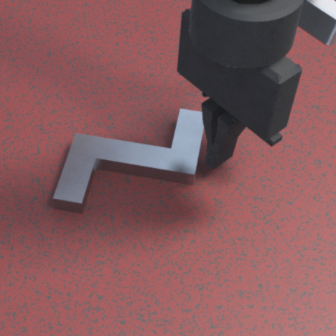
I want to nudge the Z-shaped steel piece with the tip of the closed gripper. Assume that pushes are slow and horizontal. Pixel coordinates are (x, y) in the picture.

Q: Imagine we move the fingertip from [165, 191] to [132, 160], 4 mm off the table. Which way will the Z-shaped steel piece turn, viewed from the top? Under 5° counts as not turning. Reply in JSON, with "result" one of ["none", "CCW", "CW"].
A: {"result": "CCW"}
